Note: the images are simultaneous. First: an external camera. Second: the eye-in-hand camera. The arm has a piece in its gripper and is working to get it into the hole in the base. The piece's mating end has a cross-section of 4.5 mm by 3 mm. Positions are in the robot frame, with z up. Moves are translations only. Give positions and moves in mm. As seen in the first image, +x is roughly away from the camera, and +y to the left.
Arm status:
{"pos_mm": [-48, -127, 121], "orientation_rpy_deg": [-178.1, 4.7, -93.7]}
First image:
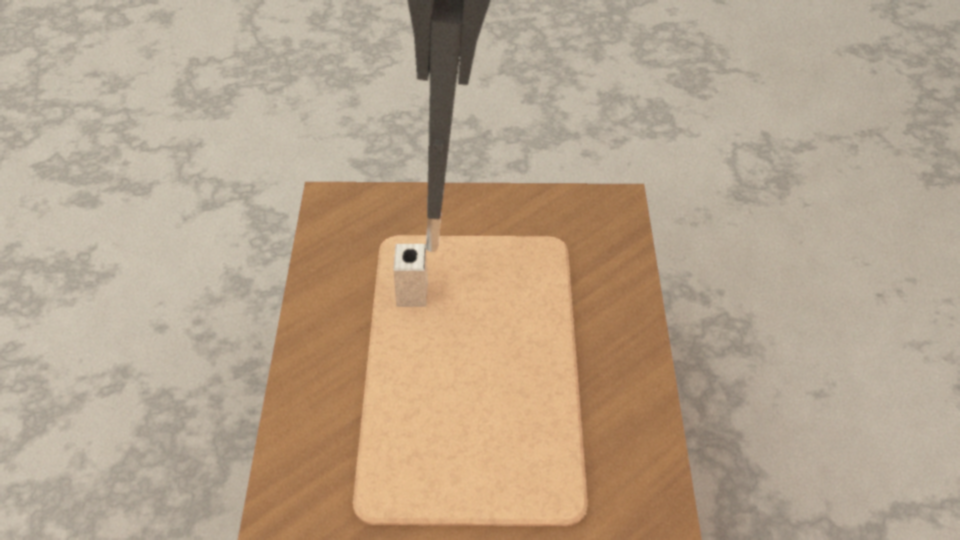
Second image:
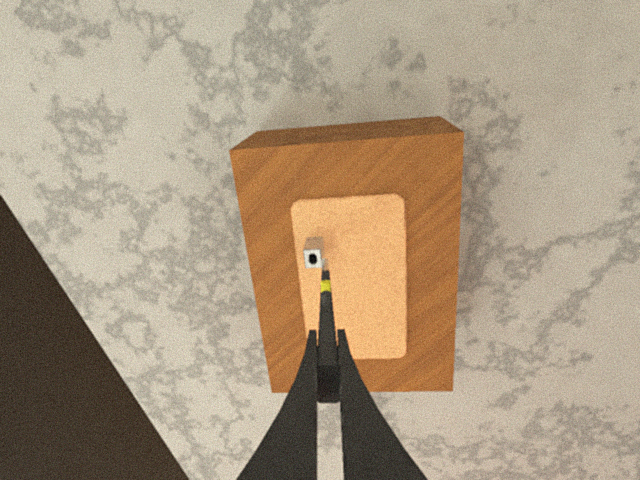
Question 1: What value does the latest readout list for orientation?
[-178.1, 4.7, -93.7]
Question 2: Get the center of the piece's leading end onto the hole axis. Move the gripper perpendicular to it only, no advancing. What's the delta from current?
[0, 5, 0]
